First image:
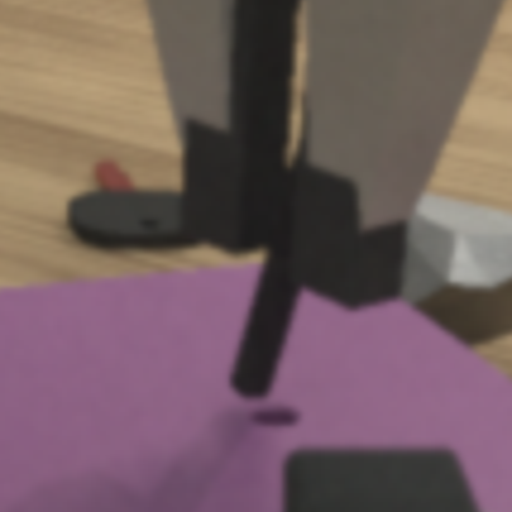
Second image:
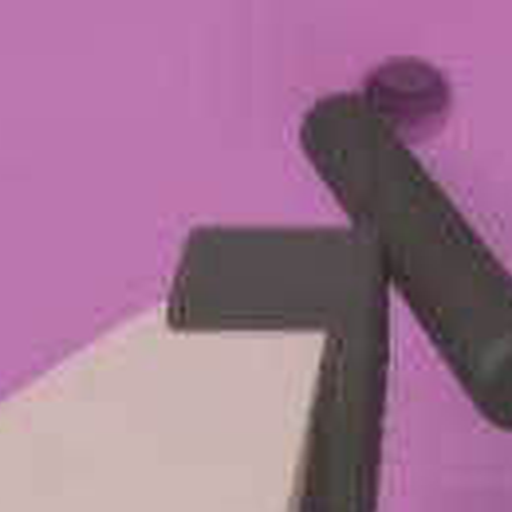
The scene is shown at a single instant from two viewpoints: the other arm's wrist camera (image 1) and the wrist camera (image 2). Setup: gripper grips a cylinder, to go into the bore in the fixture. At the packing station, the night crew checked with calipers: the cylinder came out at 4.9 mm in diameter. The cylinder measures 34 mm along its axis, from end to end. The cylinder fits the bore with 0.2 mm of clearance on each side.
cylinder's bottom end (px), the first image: (248, 389)
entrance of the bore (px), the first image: (274, 415)
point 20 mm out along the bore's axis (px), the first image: (286, 244)
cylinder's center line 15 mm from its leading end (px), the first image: (280, 281)
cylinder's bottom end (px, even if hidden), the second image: (339, 129)
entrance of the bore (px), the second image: (405, 106)
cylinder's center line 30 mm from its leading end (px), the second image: (500, 348)
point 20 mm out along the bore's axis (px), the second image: (394, 235)
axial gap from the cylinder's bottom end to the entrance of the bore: 2 mm
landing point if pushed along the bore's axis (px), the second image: (340, 118)
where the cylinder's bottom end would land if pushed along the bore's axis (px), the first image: (247, 405)

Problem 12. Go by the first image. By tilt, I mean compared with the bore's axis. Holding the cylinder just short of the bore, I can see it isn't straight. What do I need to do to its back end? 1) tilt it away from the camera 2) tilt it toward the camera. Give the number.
1

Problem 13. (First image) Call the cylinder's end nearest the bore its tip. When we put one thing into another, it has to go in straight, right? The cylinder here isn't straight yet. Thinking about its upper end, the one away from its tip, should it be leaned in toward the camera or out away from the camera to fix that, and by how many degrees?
Out away from the camera, 14 degrees.

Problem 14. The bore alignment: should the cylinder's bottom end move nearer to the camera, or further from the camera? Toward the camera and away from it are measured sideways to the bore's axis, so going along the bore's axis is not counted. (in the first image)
nearer

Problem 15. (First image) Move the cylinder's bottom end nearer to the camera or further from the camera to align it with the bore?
nearer

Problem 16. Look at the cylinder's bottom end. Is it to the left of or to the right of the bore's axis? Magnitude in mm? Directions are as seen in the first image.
left, 3 mm

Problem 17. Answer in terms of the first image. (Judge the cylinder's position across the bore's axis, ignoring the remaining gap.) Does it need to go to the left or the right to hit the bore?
right

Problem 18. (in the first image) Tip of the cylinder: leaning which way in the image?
Left

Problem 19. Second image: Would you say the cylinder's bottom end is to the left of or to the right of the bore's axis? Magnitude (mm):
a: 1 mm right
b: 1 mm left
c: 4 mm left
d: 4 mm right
c

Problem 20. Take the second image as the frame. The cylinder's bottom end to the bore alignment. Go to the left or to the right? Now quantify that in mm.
right, 4 mm

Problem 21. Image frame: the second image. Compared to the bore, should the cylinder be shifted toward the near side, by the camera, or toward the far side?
Toward the near side, 1 mm.
